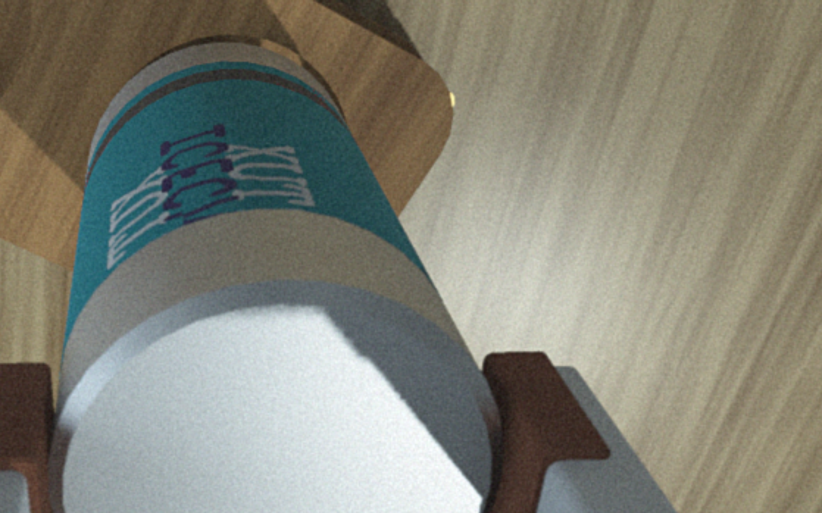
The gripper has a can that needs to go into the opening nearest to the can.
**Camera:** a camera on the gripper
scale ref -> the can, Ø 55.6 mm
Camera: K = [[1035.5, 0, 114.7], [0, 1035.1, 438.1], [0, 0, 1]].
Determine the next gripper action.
Move the can 1 mm to the right and 3 mm further from the camera. Then guide it straight in.
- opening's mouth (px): (222, 167)
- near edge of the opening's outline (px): (198, 38)
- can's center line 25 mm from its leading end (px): (225, 220)
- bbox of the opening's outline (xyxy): [96, 35, 350, 283]
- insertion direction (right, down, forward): [0.02, -0.55, 0.84]
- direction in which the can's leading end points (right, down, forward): [0.02, -0.55, 0.83]
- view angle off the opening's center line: 19.1 degrees
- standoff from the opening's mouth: 14 mm
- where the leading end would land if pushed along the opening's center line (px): (213, 154)
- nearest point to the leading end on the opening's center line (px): (227, 189)
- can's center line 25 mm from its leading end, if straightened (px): (225, 219)
